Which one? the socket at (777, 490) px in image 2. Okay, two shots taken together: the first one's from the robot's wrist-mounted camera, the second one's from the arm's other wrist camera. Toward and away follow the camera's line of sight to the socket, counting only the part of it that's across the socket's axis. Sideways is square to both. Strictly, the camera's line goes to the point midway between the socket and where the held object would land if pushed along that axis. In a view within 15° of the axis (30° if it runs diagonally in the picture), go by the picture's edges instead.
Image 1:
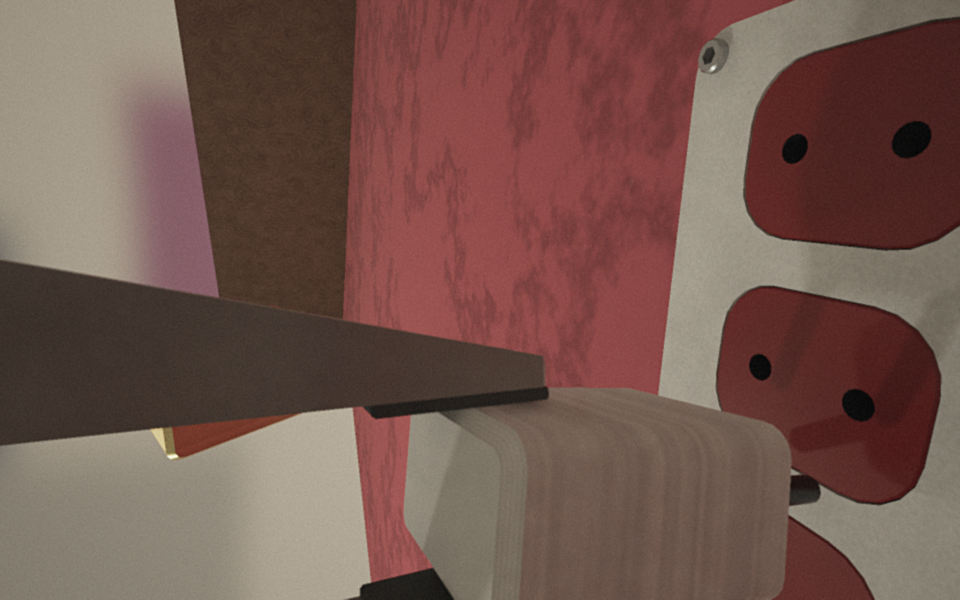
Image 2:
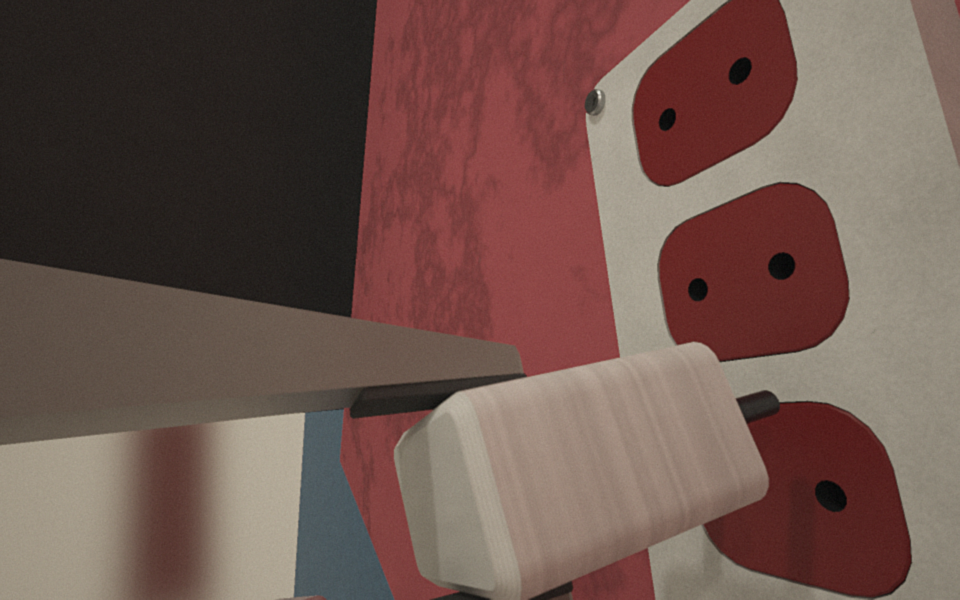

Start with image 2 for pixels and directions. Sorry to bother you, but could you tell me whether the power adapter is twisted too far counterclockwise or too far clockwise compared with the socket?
Counterclockwise
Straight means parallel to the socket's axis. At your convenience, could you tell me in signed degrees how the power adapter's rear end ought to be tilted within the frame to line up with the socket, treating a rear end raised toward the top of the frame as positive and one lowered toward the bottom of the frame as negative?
+6°
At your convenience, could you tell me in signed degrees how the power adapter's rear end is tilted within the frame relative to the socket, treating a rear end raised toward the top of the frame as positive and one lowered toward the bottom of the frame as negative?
-6°
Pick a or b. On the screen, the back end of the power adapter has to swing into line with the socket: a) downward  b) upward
b
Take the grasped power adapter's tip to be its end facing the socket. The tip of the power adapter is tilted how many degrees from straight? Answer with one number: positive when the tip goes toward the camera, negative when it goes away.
+5°
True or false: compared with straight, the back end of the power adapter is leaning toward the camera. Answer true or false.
false
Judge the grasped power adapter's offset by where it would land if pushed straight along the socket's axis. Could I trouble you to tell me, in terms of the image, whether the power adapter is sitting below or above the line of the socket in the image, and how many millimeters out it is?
Above, 15 mm
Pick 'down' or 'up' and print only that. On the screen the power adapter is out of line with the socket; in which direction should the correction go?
down
